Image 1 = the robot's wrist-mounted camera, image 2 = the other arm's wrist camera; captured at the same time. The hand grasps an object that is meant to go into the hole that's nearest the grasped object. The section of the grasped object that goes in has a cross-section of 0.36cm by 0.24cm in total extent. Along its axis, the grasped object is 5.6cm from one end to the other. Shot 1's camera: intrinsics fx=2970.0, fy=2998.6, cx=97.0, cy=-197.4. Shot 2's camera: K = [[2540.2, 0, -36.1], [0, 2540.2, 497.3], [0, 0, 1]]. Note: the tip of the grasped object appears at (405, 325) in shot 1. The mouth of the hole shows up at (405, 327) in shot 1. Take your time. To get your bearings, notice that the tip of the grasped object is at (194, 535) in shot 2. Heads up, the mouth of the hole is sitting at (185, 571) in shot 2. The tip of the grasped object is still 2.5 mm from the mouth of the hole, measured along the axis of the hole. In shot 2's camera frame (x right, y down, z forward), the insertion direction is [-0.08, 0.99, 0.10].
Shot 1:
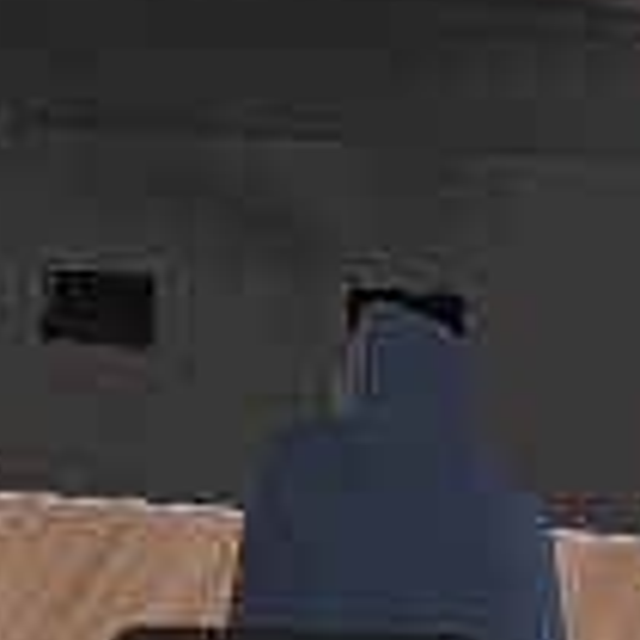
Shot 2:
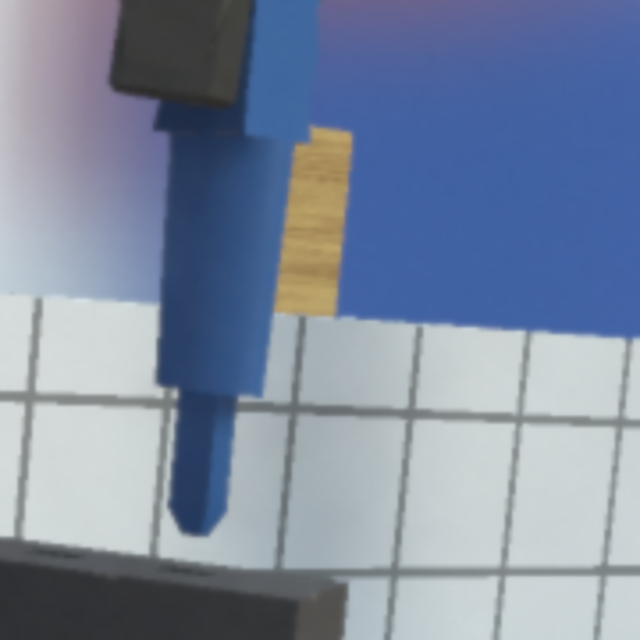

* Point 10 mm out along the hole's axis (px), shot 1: (403, 491)
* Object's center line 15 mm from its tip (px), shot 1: (402, 596)
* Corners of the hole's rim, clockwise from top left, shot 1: (348, 287), (466, 294), (461, 368), (345, 360)
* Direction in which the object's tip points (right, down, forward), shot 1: [0.10, -0.32, 0.94]
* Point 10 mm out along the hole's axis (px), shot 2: (198, 433)
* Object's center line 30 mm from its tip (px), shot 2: (233, 119)
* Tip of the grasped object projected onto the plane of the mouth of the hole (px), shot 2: (191, 569)
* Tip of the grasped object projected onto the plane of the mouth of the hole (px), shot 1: (406, 288)

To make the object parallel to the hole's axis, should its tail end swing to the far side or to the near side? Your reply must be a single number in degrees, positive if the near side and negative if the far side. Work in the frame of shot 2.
0

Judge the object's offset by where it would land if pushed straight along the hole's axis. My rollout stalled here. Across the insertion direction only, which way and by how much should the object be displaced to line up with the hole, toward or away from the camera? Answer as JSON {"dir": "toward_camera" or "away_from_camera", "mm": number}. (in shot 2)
{"dir": "toward_camera", "mm": 1.4}

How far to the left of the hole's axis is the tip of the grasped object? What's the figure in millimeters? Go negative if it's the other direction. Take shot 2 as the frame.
-0.4

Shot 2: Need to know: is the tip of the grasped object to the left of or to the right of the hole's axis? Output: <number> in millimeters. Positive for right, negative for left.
0.4

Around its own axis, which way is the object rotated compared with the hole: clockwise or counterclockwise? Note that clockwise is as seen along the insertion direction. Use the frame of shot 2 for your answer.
Clockwise

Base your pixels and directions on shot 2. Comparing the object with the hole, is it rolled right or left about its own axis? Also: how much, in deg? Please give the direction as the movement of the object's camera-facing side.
Left, 19°
